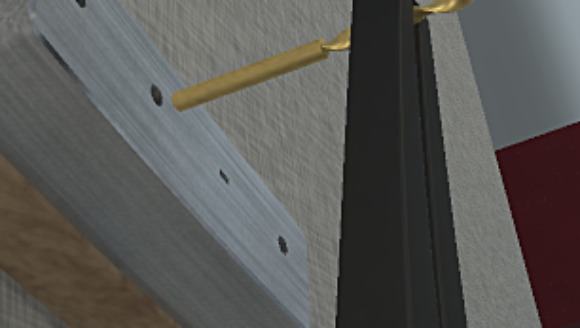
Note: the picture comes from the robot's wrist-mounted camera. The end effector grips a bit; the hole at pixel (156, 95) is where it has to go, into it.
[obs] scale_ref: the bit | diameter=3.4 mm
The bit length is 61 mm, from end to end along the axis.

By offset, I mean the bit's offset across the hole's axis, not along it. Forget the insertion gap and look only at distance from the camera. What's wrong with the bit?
Too close to the camera.

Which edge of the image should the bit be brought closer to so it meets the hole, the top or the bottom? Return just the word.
top

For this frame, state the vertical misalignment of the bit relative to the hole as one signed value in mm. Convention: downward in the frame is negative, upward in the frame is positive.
-2.3 mm
